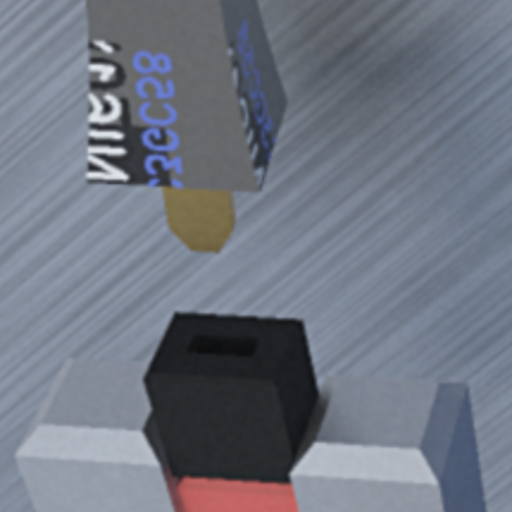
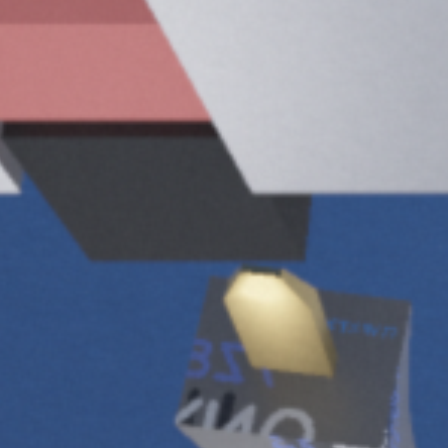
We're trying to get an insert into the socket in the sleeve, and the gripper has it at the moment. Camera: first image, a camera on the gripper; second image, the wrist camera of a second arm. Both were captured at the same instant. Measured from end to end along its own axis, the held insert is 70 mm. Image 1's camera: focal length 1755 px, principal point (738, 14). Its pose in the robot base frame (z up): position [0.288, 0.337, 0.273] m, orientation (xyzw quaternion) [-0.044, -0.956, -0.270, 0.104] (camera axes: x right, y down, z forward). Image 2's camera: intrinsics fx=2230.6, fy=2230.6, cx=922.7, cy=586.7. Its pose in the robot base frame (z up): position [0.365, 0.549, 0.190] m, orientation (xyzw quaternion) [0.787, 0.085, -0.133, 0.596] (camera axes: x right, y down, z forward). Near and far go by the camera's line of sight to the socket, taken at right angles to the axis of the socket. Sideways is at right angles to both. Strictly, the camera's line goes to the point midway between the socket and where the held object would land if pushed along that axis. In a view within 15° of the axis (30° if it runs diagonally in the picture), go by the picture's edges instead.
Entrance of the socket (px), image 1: (223, 345)
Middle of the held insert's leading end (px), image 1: (205, 249)
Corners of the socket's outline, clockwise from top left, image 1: (194, 333), (260, 337), (252, 357), (185, 352)
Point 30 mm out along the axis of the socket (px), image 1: (150, 67)
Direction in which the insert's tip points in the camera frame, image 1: [-0.08, 0.79, 0.60]
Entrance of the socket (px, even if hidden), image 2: (208, 202)
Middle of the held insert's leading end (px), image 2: (261, 270)
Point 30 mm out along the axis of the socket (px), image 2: (342, 428)
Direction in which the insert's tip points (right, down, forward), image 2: [0.10, -0.35, -0.93]
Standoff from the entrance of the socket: 10.1 mm
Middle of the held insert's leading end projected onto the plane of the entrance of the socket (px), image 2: (210, 182)
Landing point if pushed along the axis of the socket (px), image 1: (228, 335)
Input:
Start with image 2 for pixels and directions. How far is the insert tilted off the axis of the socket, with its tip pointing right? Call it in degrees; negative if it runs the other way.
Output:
+5
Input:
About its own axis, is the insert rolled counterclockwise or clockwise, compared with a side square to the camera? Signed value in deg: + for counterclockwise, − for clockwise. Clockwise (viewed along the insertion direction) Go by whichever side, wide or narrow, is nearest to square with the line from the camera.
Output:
+29
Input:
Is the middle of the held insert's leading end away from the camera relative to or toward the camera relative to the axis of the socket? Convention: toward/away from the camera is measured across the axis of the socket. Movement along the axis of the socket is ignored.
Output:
Away
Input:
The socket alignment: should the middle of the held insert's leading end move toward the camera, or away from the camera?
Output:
Toward
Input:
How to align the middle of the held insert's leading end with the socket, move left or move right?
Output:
Left
